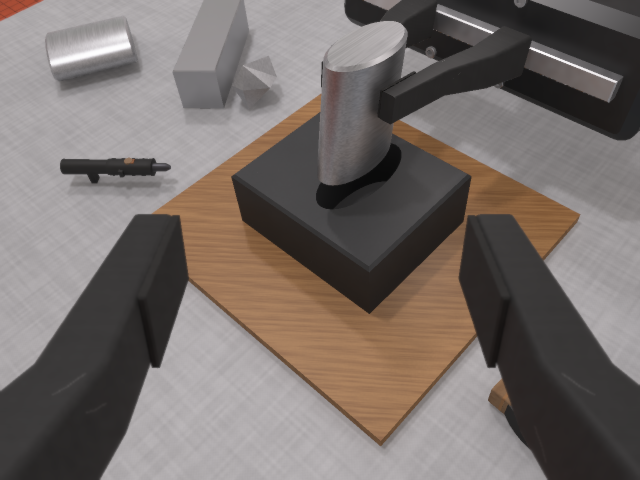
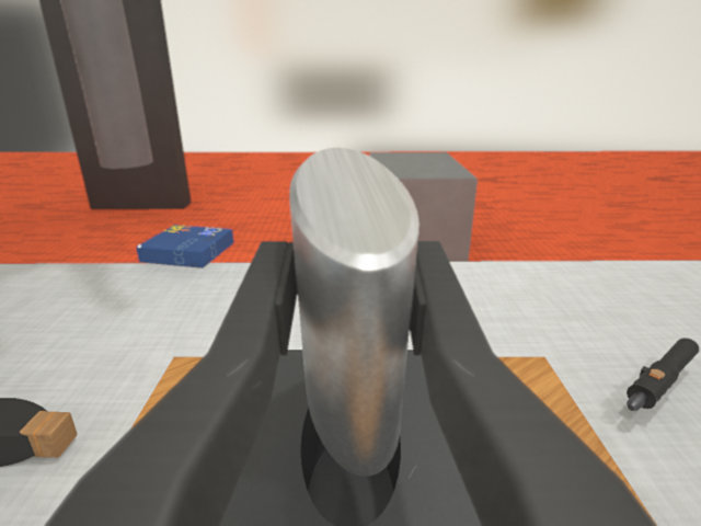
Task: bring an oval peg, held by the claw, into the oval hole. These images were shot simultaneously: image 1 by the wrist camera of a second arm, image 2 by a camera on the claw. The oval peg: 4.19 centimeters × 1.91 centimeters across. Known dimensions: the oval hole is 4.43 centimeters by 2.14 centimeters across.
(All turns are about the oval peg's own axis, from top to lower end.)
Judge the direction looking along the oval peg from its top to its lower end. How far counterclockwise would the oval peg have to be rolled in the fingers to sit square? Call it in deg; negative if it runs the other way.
-9
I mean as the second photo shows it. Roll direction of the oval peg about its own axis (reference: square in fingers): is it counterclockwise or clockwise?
counterclockwise
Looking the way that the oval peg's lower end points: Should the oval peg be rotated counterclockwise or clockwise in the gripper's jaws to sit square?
clockwise
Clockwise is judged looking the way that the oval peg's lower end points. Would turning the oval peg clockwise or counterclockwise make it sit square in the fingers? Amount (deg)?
clockwise, 9 degrees
